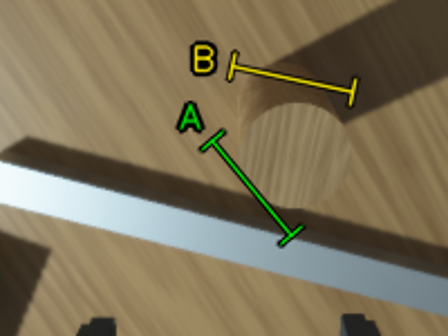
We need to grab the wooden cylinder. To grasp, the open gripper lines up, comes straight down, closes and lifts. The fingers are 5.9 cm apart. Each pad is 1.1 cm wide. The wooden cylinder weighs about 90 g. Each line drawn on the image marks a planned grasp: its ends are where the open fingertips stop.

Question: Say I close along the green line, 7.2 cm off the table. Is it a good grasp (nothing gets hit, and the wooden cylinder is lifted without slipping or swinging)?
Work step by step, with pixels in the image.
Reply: Open fingertips: (212, 140) and (291, 235)
Way in: clear.
The fingers overlap it by 0.6 cm from their tips.
They meet a corner or a slope.
That's too steep for friction to hold.
Answer: No
